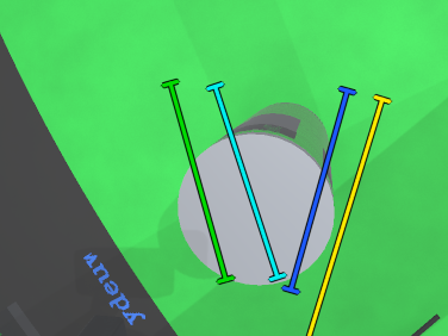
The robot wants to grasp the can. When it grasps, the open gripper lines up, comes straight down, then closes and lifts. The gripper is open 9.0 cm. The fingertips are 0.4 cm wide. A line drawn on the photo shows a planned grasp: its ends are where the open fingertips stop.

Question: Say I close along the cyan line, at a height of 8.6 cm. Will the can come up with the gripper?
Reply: Yes.
